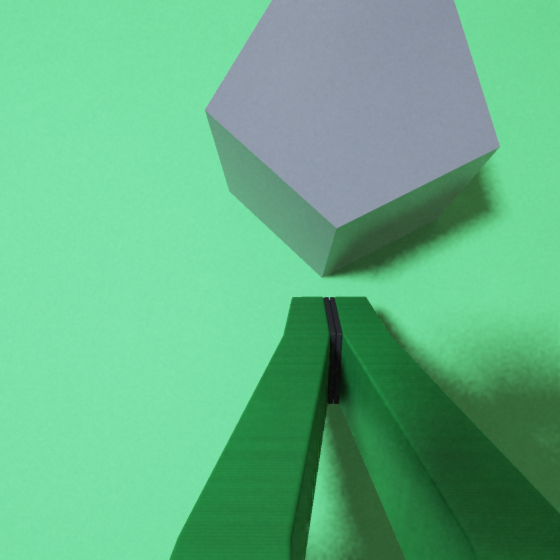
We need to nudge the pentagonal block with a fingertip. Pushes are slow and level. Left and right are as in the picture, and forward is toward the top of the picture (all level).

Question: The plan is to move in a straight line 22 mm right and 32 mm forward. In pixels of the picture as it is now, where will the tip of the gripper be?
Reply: (408, 211)

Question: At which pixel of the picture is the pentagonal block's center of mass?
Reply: (343, 138)

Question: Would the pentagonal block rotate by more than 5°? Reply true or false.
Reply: true
